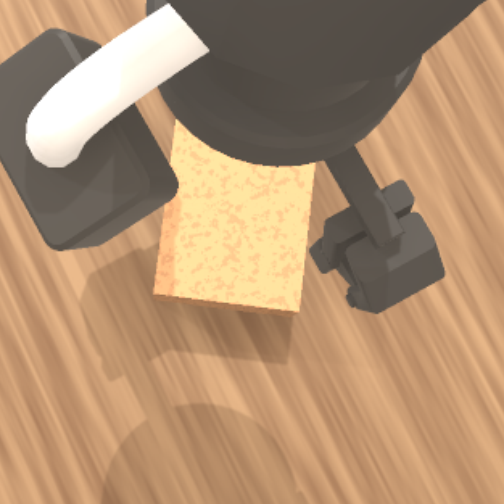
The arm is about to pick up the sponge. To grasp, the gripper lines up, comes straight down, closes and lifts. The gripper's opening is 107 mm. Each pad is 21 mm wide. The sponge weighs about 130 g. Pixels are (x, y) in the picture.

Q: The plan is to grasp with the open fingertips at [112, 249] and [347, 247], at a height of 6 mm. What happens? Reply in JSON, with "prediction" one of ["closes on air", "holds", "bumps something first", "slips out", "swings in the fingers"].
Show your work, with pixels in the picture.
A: Way in: clear.
The fingers overlap it by 21 mm from their tips.
Width at the pads: 65 mm
Once gripped, the pads press on it about 5° from head-on.
Weight: about 130 g
Center of mass: [236, 199], 21 mm horizontally from the middle of where it's gripped
The pads can hold that.
Answer: {"prediction": "holds"}
